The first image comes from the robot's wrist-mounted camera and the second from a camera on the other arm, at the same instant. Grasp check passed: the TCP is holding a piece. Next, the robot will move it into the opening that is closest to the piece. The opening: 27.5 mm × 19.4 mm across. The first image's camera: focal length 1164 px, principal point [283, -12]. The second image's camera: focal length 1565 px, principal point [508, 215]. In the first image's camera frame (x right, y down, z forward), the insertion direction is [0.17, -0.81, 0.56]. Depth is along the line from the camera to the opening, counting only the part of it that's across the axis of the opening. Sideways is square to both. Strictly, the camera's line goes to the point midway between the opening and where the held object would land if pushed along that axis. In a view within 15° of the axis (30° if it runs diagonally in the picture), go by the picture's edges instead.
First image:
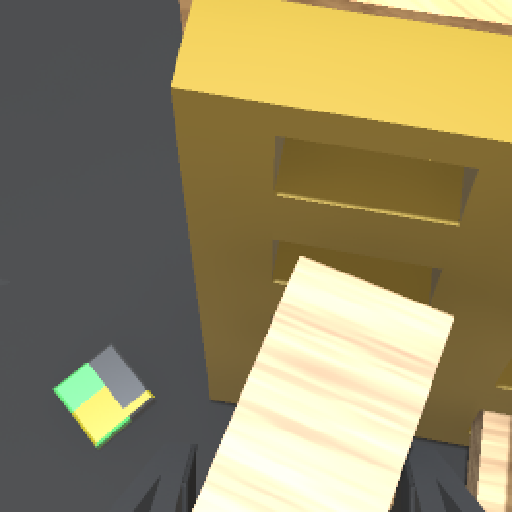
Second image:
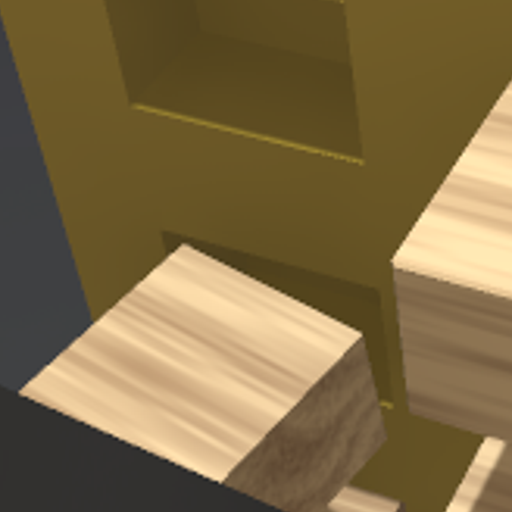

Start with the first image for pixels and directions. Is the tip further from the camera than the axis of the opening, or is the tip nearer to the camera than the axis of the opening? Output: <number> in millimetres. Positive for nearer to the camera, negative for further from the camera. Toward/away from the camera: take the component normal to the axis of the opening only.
2.5
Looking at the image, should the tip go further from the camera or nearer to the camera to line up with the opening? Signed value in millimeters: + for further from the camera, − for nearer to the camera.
2.5
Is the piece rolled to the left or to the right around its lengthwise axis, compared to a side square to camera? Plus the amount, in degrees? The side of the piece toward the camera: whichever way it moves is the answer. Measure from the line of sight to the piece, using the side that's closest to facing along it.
4 degrees left
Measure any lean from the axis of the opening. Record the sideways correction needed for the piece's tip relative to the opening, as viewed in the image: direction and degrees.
Left, 13°
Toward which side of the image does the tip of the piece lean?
Right
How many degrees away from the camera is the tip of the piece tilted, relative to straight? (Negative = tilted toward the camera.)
-4°
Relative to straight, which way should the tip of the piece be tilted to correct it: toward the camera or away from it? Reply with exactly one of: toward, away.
away
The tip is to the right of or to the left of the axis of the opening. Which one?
Right
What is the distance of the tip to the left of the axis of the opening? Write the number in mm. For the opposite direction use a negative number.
-4.0
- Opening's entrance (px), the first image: [353, 275]
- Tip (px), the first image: [374, 300]
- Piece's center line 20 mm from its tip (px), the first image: [329, 419]
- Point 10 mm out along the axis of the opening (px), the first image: [344, 334]
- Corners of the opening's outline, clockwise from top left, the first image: [272, 239], [442, 268], [428, 309], [271, 282]
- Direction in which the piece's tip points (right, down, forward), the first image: [0.39, -0.80, 0.46]
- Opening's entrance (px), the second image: [278, 319]
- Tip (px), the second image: [287, 339]
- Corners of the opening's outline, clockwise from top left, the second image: [160, 229], [379, 289], [393, 408], [189, 346]
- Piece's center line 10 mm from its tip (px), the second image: [225, 401]
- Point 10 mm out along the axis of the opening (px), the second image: [234, 381]
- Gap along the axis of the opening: 4.5 mm
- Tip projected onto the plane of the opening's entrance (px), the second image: [306, 312]
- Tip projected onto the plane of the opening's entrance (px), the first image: [377, 274]
